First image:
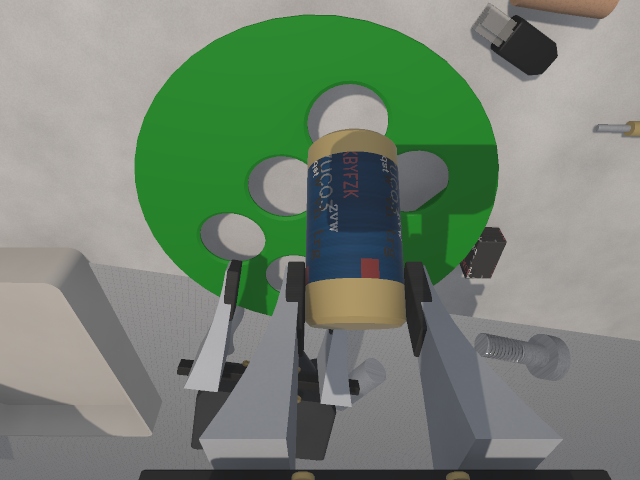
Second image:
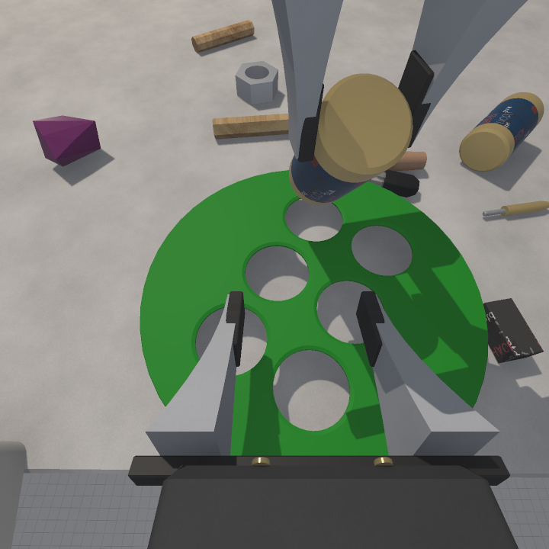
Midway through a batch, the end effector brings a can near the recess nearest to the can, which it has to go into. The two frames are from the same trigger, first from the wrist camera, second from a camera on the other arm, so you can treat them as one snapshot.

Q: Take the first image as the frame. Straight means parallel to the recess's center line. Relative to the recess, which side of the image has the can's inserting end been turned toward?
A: Right

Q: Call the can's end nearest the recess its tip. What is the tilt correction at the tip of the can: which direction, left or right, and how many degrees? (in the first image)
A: Left, 6°
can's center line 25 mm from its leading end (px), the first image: (352, 204)
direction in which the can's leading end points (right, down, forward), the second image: [-0.11, -0.05, 0.99]
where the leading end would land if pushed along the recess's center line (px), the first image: (347, 117)
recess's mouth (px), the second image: (314, 216)
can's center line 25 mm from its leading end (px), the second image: (330, 162)
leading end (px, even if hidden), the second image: (318, 174)
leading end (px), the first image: (352, 150)
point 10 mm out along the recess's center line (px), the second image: (315, 207)

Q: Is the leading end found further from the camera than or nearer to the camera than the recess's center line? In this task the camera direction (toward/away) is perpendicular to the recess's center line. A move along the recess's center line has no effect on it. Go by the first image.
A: nearer
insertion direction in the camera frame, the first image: [0.00, -0.65, 0.76]

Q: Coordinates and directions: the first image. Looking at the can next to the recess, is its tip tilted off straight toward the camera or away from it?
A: Its tip is tilted off toward the camera.

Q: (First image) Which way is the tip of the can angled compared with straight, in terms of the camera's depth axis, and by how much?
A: Toward the camera, 32°
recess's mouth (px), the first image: (347, 126)
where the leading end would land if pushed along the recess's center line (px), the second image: (311, 211)
